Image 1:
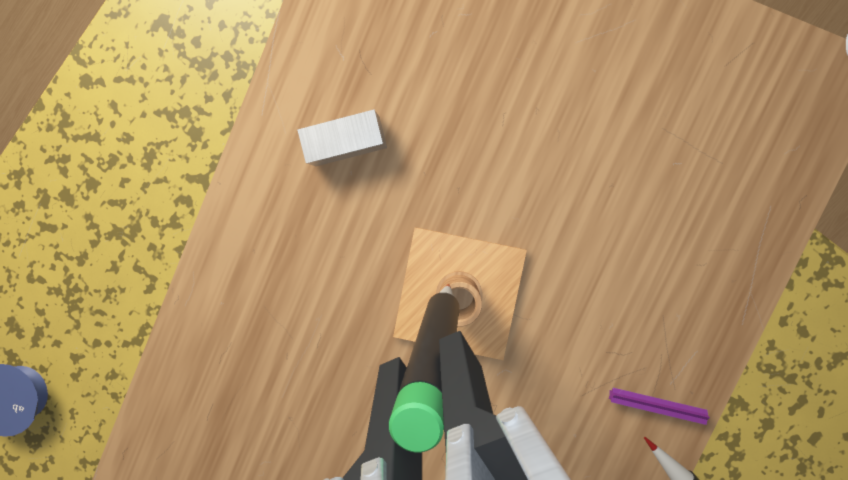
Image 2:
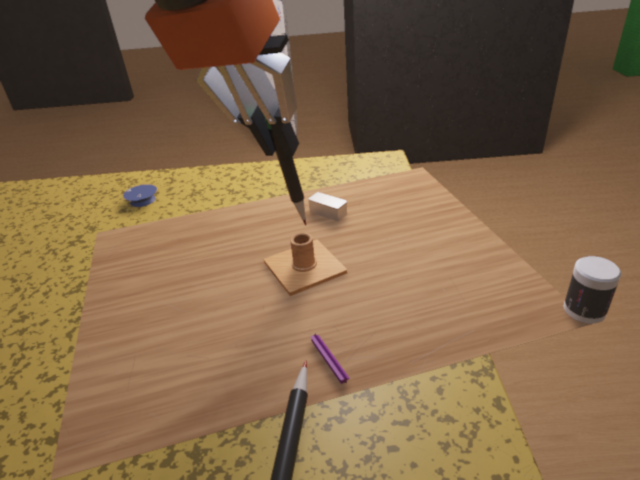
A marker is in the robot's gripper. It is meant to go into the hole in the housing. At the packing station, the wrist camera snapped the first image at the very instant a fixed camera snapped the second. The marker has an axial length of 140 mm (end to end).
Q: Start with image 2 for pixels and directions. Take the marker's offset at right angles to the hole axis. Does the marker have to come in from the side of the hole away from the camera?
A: Yes
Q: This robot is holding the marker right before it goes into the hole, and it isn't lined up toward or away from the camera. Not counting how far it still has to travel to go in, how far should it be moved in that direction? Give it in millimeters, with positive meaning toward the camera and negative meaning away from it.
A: +12.3 mm
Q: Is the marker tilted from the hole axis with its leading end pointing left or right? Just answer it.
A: right
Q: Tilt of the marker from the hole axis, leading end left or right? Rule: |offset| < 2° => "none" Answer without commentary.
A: right
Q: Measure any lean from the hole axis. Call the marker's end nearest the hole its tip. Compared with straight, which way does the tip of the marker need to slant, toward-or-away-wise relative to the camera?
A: Toward the camera
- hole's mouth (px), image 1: [459, 304]
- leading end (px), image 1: [448, 285]
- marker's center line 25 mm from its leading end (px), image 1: [445, 299]
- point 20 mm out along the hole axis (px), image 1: [459, 311]
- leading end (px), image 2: [305, 225]
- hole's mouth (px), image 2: [301, 238]
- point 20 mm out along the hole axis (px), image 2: [299, 223]
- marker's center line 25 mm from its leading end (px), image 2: [300, 207]
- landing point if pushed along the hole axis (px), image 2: [306, 232]
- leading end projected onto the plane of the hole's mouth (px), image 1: [448, 282]
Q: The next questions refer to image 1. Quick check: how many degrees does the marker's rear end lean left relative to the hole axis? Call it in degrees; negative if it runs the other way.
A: 3
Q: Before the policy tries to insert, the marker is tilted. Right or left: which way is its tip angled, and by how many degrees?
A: Right, 3 degrees
